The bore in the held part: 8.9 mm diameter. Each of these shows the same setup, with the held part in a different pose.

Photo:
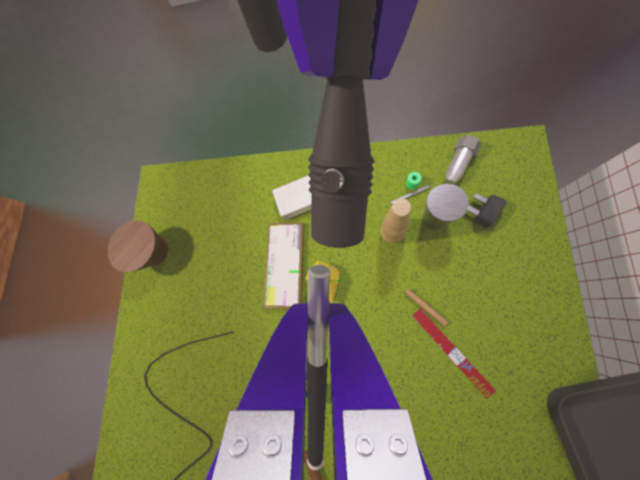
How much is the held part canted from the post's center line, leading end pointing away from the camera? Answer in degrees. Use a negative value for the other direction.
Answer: -0.9
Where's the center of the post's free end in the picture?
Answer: [319, 269]
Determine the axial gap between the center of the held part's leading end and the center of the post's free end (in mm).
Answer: 11.1 mm

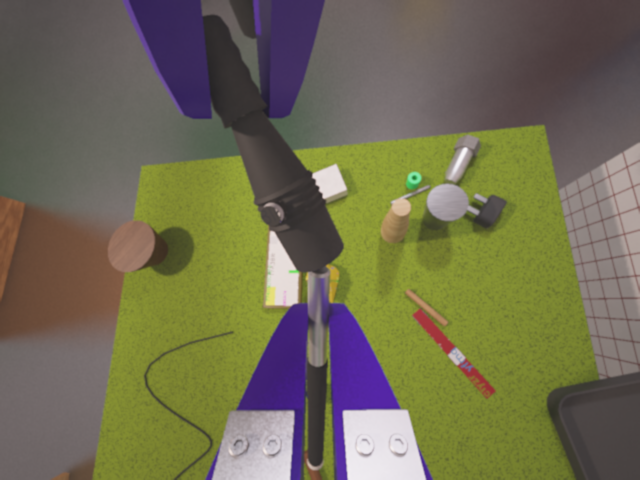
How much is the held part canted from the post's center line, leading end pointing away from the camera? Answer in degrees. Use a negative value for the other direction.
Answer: -3.7
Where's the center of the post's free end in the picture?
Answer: [319, 269]
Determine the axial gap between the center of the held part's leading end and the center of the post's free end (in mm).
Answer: 5.8 mm

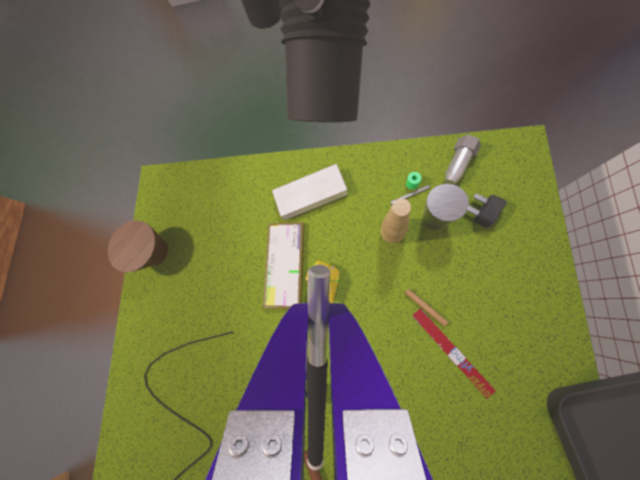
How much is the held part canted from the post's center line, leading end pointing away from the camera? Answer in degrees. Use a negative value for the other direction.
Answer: 0.0
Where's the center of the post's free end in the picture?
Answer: [319, 269]
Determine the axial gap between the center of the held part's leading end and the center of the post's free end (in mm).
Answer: 50.9 mm

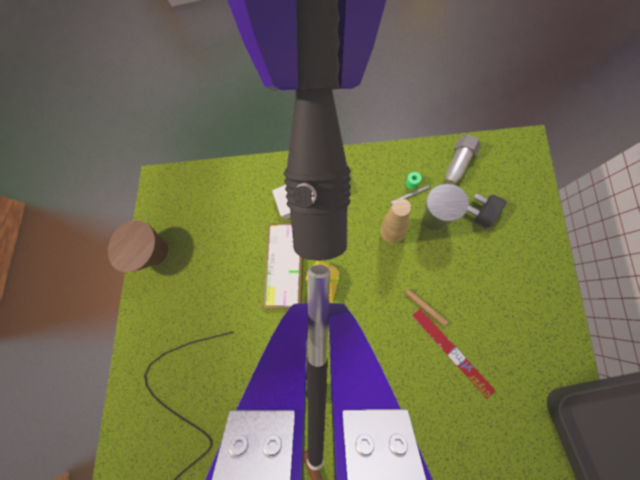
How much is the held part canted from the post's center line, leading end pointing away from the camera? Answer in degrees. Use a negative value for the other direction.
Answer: -0.5
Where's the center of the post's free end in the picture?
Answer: [319, 269]
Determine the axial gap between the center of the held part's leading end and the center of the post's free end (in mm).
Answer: 8.2 mm

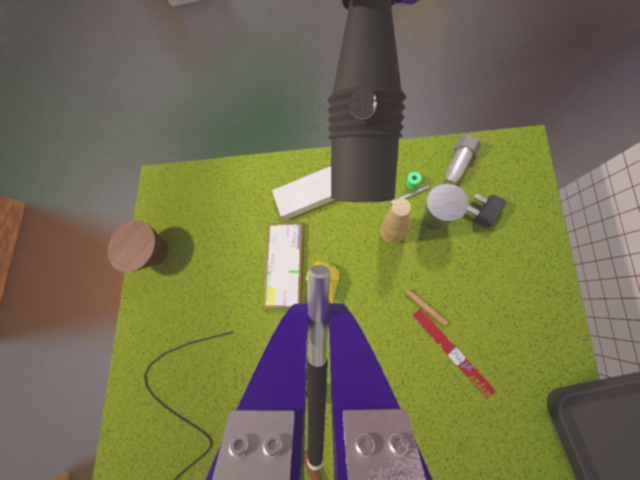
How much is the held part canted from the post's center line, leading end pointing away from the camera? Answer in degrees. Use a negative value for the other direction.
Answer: -10.9
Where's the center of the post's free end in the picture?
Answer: [319, 269]
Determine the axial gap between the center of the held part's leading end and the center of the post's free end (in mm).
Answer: 29.1 mm

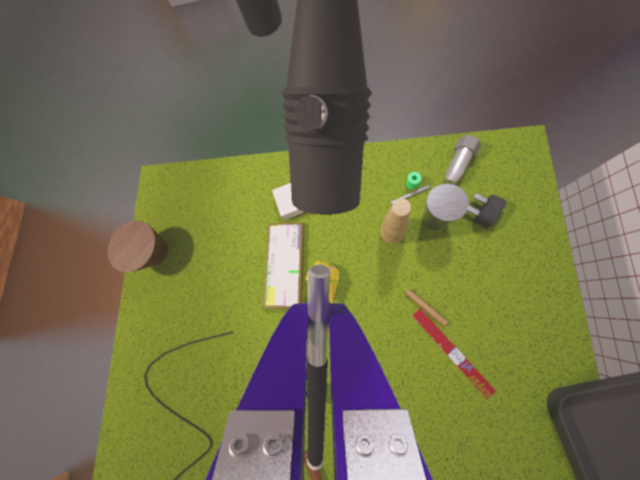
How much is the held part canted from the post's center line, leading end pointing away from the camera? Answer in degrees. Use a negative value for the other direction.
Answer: 0.8
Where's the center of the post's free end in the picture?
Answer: [319, 269]
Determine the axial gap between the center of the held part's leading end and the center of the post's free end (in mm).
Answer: 29.9 mm

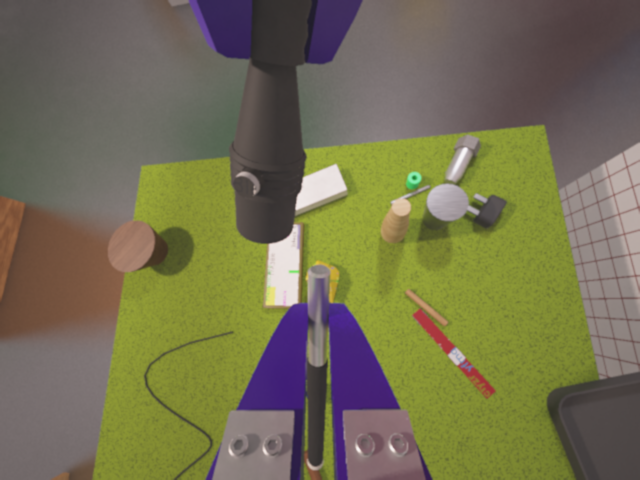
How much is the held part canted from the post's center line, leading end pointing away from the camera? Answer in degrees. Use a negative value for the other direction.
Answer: 15.5
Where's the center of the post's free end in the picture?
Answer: [319, 269]
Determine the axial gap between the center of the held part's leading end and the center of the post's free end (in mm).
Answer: 16.3 mm
